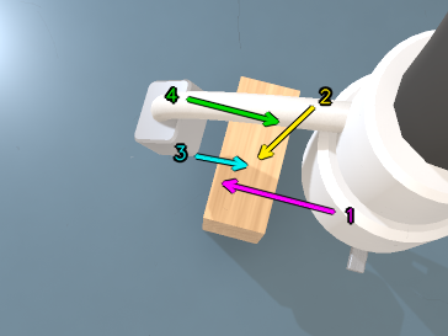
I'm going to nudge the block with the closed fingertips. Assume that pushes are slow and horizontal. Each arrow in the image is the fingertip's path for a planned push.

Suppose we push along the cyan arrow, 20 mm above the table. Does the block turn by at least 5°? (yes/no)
no
